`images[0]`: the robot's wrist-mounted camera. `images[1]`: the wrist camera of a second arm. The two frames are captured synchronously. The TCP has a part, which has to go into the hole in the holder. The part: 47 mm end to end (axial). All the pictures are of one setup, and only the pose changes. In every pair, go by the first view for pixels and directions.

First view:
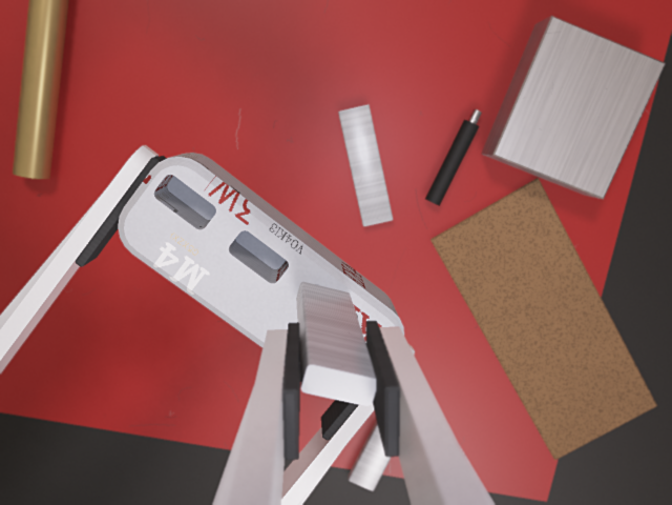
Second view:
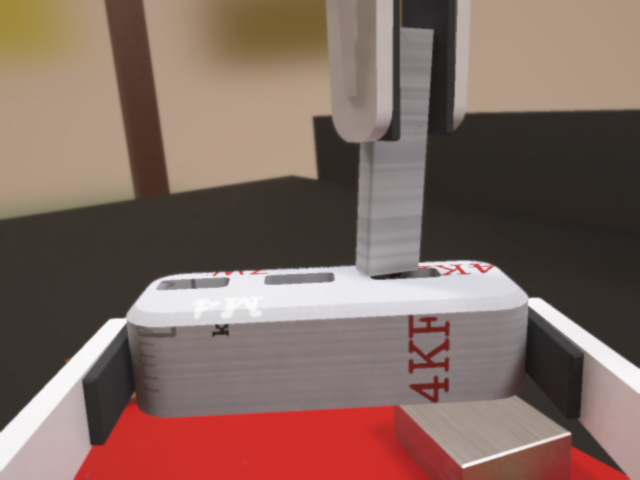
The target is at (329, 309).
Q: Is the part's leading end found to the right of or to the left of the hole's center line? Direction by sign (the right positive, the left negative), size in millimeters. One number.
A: -1.0

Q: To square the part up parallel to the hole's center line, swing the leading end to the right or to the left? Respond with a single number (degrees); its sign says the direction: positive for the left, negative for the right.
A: -2

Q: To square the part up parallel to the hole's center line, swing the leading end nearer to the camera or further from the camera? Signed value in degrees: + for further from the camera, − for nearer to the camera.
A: +3

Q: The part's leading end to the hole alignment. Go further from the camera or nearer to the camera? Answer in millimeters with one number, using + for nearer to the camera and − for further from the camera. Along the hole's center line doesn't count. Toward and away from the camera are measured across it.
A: -3.5
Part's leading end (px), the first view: (323, 296)

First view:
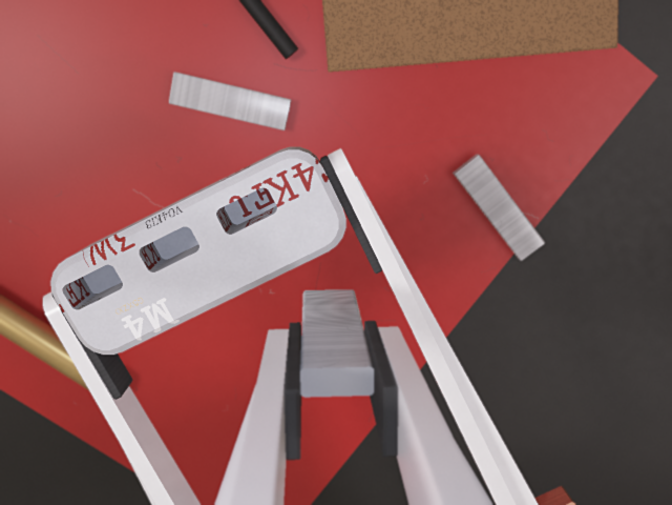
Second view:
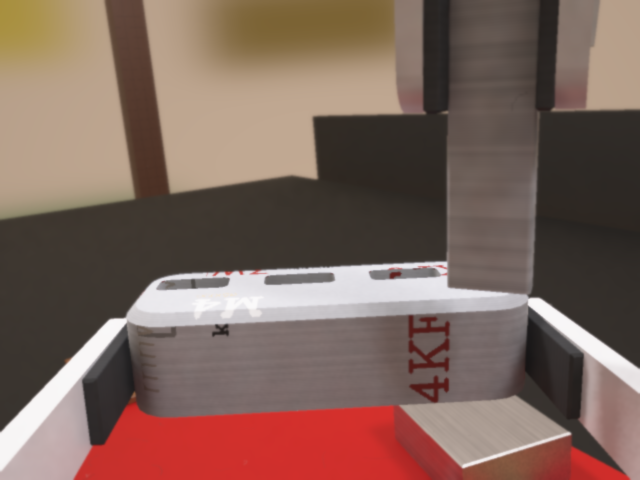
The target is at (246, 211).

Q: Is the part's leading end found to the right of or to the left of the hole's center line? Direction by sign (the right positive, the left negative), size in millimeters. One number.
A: +19.6

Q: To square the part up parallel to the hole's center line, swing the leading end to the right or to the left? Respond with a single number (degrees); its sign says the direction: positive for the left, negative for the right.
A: 0

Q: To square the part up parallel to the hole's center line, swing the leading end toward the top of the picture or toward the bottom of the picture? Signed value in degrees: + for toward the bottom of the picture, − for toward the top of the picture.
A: +1

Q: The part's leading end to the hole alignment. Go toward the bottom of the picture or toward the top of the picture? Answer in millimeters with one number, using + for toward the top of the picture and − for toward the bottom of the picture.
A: +20.9
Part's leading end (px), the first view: (329, 300)

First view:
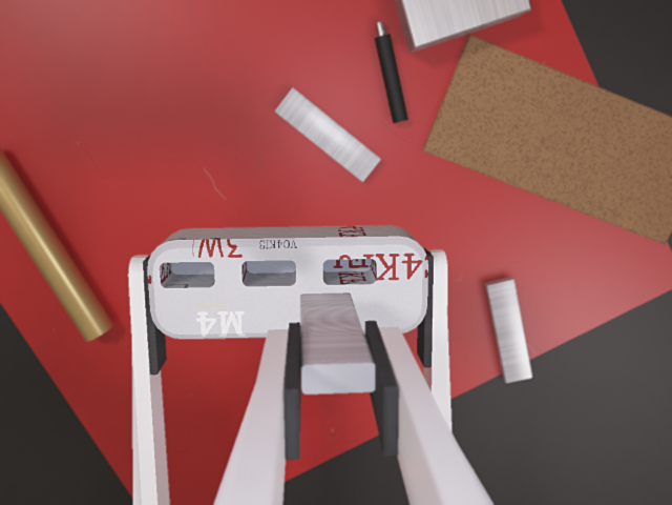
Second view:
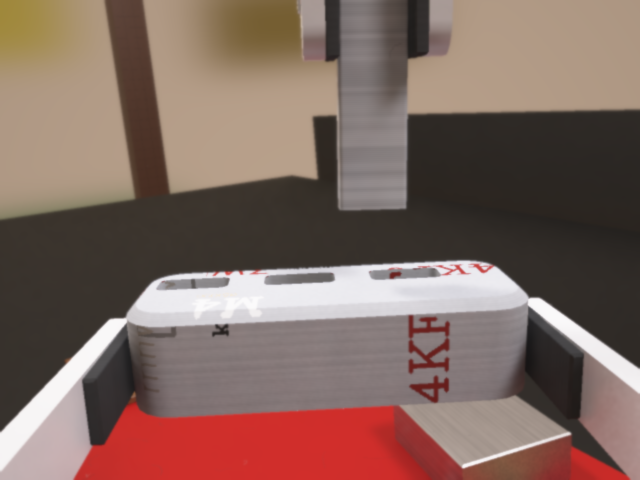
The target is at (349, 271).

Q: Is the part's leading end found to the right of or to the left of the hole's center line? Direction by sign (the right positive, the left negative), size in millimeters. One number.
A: -6.8

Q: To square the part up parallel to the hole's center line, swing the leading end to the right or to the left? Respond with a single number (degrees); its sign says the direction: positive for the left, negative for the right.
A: -1

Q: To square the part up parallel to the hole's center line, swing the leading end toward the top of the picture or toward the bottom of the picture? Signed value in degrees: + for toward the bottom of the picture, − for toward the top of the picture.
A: -1

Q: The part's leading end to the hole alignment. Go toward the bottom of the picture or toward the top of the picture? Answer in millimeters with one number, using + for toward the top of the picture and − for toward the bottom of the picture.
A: +4.1
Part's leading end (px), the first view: (325, 303)

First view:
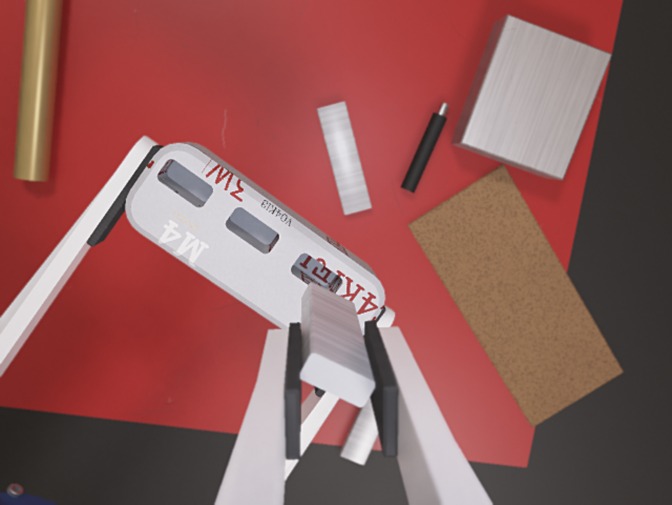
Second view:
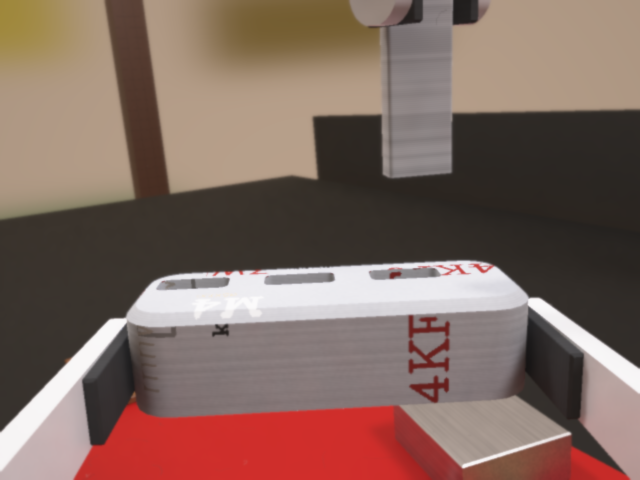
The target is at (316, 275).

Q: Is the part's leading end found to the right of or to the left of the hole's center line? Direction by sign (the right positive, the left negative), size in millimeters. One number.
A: +1.7

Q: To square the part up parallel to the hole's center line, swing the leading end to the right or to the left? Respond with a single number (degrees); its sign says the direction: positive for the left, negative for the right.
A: +2

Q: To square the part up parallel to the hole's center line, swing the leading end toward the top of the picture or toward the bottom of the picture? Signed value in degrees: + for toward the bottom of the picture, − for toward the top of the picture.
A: +1

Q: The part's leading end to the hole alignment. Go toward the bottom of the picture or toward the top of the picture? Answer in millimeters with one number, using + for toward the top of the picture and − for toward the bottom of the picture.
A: +1.8
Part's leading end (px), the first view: (328, 301)
